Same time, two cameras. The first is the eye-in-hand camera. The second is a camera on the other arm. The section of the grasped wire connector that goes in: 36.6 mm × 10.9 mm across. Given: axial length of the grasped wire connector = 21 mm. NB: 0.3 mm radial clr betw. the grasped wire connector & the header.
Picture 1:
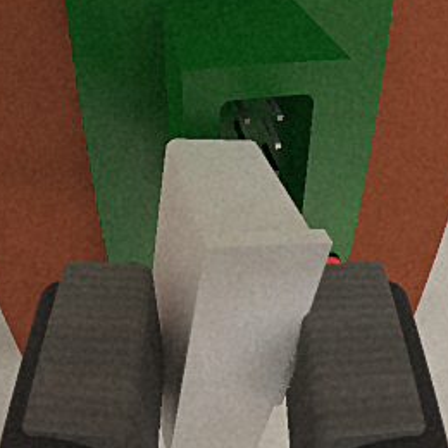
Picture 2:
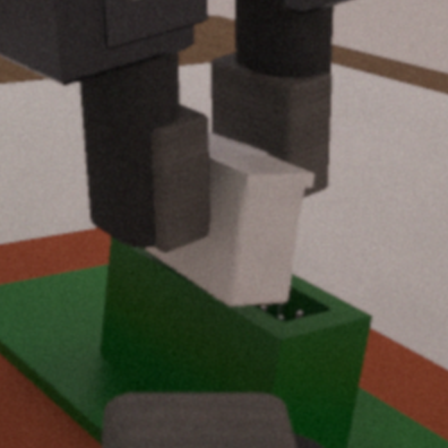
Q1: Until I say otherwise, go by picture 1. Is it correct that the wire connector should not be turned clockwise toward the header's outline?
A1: Yes
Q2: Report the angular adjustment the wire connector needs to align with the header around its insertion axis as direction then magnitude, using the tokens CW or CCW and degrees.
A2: CCW 10
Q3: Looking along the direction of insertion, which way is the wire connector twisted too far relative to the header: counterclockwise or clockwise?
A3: clockwise
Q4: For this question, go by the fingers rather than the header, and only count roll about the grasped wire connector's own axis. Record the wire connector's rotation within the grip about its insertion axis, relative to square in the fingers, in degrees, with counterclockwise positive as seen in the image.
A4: -9°
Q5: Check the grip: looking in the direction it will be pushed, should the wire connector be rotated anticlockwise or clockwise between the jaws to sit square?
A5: It should be rotated anticlockwise between the jaws.
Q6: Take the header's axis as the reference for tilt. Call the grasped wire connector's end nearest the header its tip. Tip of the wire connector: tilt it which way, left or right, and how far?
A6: 4° to the right
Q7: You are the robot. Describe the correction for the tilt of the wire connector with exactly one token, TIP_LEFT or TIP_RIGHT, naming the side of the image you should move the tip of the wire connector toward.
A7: TIP_RIGHT
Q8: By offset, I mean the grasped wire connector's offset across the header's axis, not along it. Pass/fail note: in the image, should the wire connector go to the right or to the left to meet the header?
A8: To the right
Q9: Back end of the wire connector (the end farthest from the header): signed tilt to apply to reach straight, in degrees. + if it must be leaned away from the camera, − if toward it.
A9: 3°
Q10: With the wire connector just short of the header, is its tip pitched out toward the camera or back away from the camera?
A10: Back away from the camera
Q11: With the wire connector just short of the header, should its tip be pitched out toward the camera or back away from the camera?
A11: Out toward the camera
